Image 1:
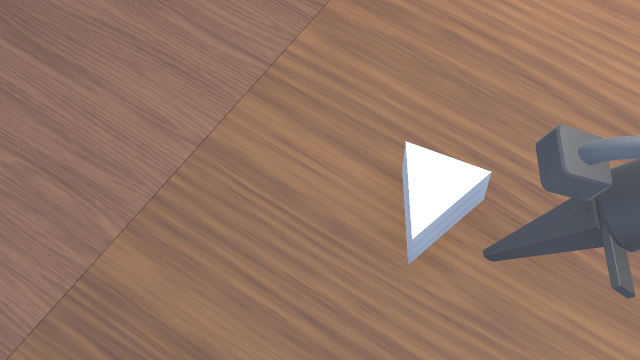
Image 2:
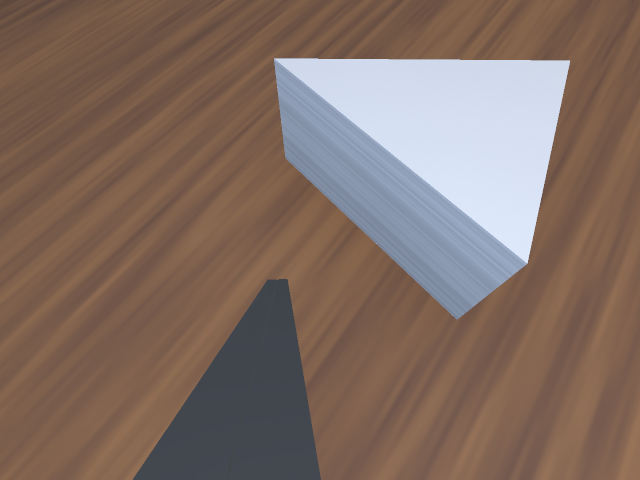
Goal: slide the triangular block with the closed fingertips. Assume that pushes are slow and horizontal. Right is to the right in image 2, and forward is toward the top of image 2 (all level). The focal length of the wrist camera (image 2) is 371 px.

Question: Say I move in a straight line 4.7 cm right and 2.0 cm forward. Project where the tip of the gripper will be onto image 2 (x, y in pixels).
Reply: [441, 229]

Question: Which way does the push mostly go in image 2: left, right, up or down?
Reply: right

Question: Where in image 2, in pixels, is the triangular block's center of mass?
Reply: [428, 166]

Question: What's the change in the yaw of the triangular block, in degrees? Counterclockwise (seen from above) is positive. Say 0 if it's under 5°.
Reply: 24
